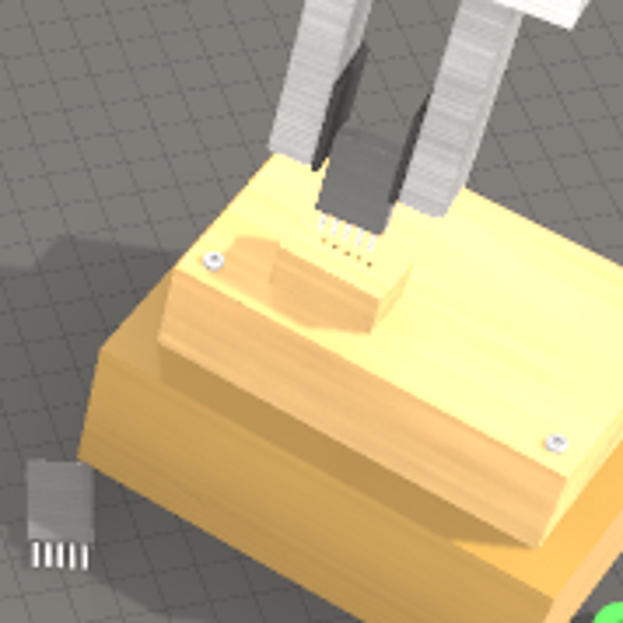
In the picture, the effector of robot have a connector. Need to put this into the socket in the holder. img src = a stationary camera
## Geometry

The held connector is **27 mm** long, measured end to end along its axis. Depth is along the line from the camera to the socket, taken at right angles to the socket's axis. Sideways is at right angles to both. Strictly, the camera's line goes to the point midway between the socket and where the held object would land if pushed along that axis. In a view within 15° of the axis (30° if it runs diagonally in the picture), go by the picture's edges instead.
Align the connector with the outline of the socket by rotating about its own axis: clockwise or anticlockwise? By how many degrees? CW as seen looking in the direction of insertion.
6° clockwise
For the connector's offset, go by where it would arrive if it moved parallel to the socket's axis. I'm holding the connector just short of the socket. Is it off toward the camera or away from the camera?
It's off toward the camera.
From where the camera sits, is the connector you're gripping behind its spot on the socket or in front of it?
In front
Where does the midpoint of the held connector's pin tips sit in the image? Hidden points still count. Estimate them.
(345, 238)
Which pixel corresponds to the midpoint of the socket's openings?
(346, 252)
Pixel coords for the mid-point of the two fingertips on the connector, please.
(365, 166)
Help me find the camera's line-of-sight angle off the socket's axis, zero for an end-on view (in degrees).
43
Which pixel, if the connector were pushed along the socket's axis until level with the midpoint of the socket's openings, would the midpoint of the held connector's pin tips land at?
(333, 277)
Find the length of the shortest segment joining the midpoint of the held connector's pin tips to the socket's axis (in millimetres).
7.3
